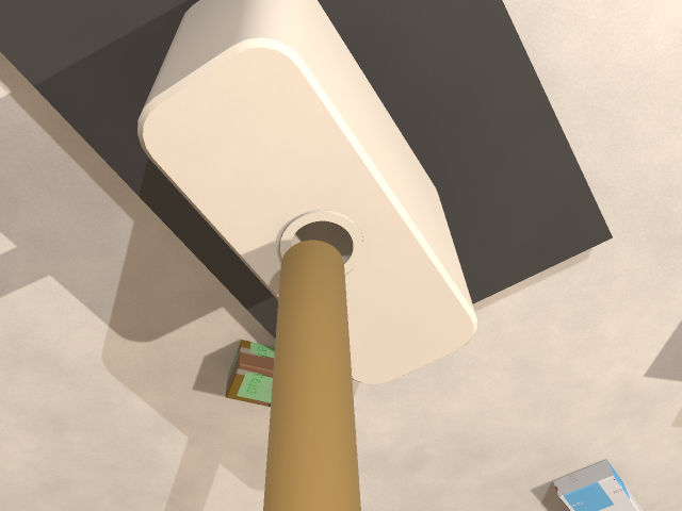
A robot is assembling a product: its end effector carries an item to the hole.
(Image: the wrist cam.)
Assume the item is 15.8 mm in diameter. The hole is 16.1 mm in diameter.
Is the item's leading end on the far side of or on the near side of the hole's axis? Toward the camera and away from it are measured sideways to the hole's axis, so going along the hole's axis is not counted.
far side
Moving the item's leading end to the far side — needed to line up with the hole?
no
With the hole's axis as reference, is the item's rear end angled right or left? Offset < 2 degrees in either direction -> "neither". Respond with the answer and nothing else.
neither
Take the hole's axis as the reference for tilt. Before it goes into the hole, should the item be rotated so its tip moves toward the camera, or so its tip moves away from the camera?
It should be rotated so its tip moves toward the camera.
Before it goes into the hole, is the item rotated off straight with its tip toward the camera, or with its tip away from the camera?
It's rotated with its tip away from the camera.
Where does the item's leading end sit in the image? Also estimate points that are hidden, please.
[312, 267]
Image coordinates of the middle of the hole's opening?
[321, 247]
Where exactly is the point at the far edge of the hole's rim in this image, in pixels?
[322, 272]
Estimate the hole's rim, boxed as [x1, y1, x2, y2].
[290, 221, 353, 272]
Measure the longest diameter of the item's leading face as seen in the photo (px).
63 px
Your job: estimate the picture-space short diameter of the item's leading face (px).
52 px
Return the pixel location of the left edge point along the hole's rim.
[290, 248]
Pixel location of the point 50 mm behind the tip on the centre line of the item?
[312, 413]
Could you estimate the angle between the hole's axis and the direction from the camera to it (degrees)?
36 degrees
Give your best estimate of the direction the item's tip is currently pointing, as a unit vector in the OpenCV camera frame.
[-0.03, -0.54, 0.84]
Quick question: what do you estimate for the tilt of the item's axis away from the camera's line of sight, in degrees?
34 degrees
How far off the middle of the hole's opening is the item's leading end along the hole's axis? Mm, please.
5.3 mm
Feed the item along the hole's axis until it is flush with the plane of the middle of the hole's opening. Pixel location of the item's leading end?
[312, 254]
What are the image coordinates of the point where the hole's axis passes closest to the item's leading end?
[322, 259]
